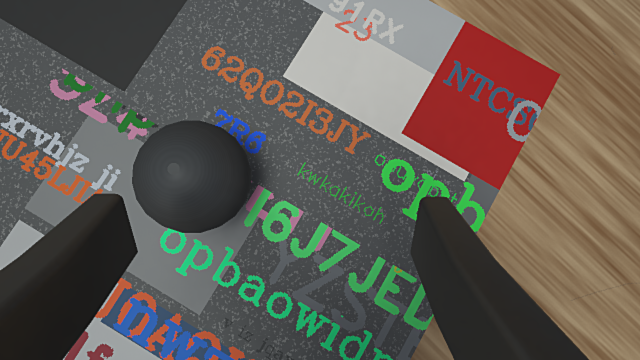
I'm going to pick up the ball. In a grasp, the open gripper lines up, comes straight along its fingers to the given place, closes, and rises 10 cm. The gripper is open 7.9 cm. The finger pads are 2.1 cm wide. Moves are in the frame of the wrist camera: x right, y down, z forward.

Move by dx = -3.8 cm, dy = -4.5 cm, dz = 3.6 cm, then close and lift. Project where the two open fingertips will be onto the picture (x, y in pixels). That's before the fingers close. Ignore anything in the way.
[80, 95] and [291, 98]

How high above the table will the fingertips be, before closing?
5.1 cm

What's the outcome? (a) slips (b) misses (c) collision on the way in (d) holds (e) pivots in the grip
b

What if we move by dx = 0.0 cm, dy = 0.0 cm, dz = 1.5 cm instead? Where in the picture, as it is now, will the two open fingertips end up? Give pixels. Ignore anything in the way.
[155, 220] and [402, 221]

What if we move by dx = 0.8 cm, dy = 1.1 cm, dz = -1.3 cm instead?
[135, 280] and [461, 281]

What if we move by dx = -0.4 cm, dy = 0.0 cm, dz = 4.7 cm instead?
[182, 211] and [375, 212]

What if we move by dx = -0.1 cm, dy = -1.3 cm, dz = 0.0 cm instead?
[126, 180] and [409, 183]

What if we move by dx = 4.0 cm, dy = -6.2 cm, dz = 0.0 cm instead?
[274, 0] and [555, 7]

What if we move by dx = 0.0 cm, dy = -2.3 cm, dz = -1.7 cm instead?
[90, 133] and [434, 138]

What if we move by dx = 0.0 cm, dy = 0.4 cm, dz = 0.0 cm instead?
[132, 239] and [416, 241]
